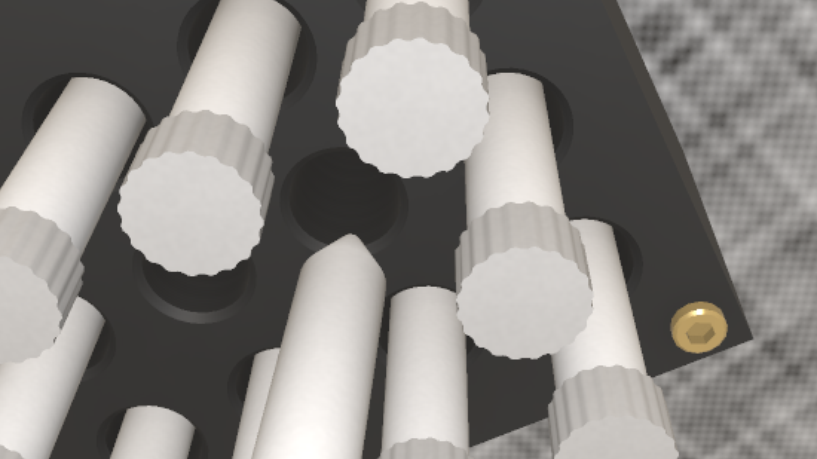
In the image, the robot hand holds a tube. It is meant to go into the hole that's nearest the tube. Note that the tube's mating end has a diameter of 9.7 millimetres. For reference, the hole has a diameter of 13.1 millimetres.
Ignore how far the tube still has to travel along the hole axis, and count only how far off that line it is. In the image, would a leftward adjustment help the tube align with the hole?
Yes

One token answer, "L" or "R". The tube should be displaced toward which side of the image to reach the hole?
L

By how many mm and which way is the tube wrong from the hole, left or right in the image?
1.3 mm right

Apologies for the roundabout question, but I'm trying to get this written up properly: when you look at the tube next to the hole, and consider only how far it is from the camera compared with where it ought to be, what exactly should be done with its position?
Move it closer to the camera

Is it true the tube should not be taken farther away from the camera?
Yes

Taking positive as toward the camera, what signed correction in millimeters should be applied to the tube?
+3.4 mm

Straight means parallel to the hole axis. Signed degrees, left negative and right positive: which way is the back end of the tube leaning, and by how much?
-2°

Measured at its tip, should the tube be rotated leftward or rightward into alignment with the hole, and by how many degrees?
Leftward, 2°

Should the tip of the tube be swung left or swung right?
It should be swung left.
